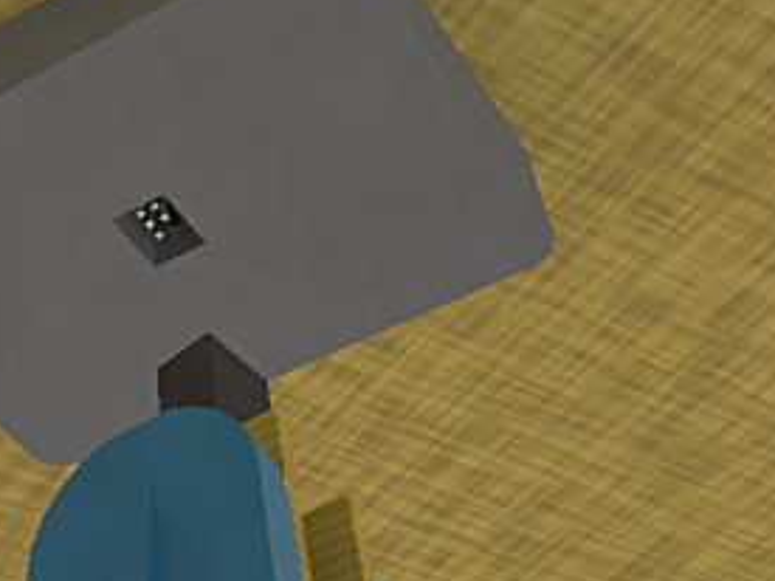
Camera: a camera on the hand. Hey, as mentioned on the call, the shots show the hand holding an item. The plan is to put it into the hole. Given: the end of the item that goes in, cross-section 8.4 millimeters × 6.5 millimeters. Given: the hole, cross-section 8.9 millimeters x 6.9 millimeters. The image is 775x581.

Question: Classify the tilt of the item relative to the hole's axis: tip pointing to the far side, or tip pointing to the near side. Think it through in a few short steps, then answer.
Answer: If it were straight, the item would be seen about 49° from end-on
It's seen about 42° from end-on
Its back end leans 49 - 42 = 7° to the near side, so its tip points to the far side
Answer: Far side

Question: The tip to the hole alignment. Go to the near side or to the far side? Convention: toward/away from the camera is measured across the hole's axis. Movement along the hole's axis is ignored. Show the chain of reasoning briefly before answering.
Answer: Tip at [212, 372], hole at [159, 231]
Gap along the axis ≈ 27.0 mm
Pushed straight in, it lands at [199, 183]
Its miss has a component of 46.7 px to the near side
Scale that way ≈ 6.69 px/mm
Offset = 46.7 / 6.69 = 7.0 mm
Answer: Far side

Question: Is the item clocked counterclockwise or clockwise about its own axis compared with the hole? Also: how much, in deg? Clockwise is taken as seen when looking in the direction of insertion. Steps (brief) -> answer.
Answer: Across its tip, its midline runs from [186, 390] to [237, 354]
Matched to the hole, that would run from [183, 387] to [241, 357]
So it's rolled about 9° counterclockwise
Answer: Counterclockwise, 9°

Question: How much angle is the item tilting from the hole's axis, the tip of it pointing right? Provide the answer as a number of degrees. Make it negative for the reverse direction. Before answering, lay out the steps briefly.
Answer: Tip at [212, 372]
10 mm back along its center line: [219, 448]
If it were straight, that would be at [217, 457]
The difference has a component of 2.4 px right
At about 11.17 px/mm, that's 2.4 / 11.17 = 0.2 mm
Its back end leans asin(0.2 / 10) = 1° that way, so its tip points left
Answer: -1

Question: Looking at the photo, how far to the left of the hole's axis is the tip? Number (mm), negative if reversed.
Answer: -4.8

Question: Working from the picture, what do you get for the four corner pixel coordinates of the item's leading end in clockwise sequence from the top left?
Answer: [156, 366], [208, 329], [266, 379], [215, 414]

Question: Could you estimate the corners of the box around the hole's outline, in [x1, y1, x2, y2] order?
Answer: [111, 194, 206, 267]

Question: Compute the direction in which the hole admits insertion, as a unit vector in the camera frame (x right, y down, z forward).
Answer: [0.01, -0.61, 0.79]

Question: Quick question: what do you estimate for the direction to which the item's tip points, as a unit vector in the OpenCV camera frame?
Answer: [0.00, -0.51, 0.86]

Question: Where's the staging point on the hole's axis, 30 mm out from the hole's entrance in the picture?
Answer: [165, 447]

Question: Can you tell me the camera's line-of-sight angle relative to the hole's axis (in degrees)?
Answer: 44°
